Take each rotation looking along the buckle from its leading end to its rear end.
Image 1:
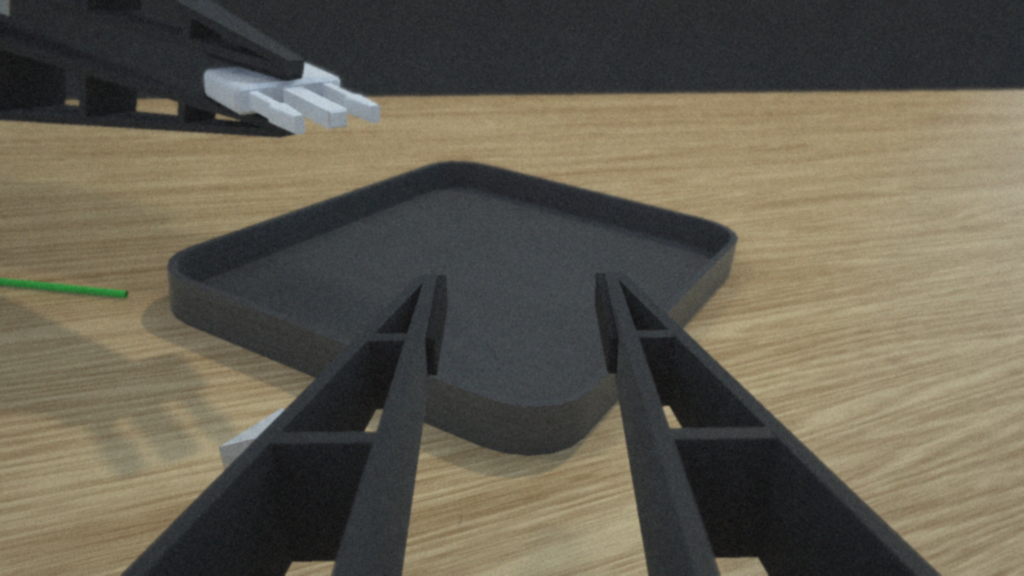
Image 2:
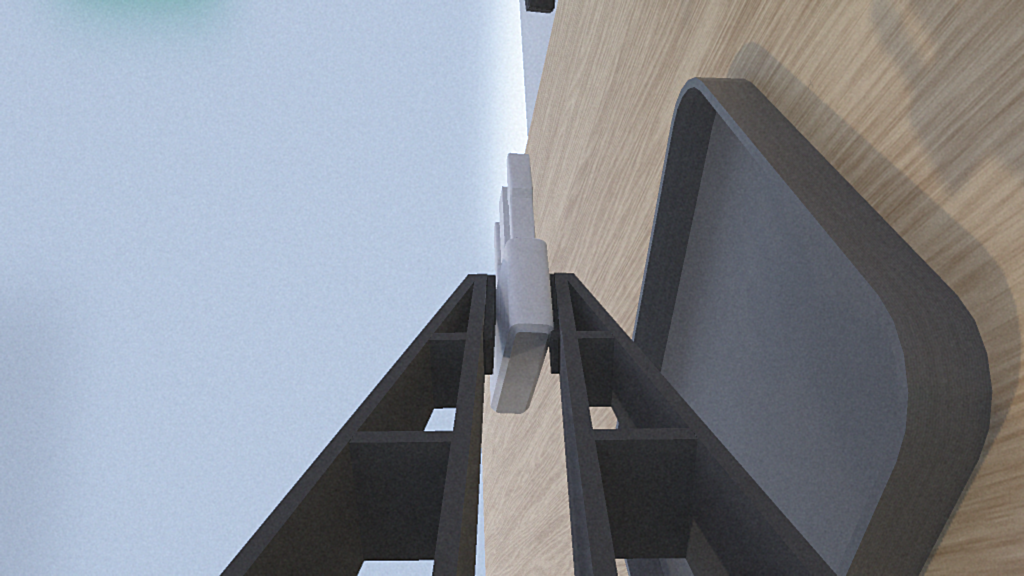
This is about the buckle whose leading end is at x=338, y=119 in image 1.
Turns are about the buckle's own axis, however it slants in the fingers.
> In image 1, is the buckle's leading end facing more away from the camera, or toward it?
toward

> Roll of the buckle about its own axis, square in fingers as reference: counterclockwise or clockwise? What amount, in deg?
counterclockwise, 9 deg

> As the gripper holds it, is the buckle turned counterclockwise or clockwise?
counterclockwise
